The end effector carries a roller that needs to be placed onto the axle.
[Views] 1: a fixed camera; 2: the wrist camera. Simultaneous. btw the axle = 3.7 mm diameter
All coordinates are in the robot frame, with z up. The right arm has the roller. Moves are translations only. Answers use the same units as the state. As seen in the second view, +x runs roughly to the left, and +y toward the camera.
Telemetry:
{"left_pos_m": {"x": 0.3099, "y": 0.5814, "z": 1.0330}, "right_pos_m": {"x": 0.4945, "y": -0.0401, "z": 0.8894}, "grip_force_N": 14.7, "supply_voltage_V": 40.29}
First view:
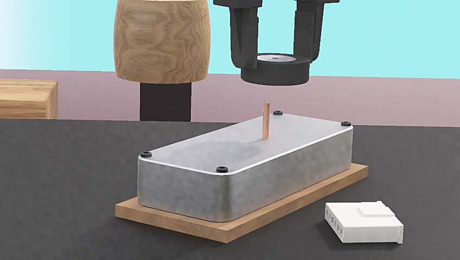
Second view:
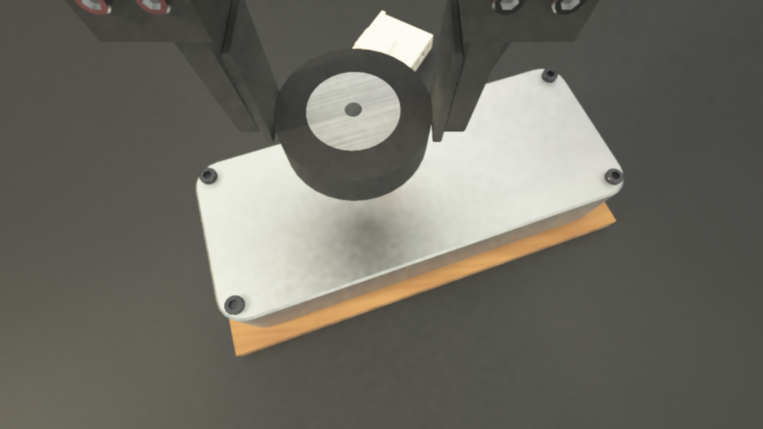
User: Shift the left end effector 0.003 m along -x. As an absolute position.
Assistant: {"x": 0.3069, "y": 0.5814, "z": 1.0330}

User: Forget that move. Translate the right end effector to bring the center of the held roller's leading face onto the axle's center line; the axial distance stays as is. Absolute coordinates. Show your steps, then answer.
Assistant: Now at {"x": 0.4945, "y": -0.0401, "z": 0.8894}
Move by {"x": -0.0084, "y": -0.0059, "z": 0.0000}
x: 0.4945 - 0.0084 = 0.4861
y: -0.0401 - 0.0059 = -0.0460
z: 0.8894 + 0.0000 = 0.8894
Answer: {"x": 0.4861, "y": -0.0460, "z": 0.8894}
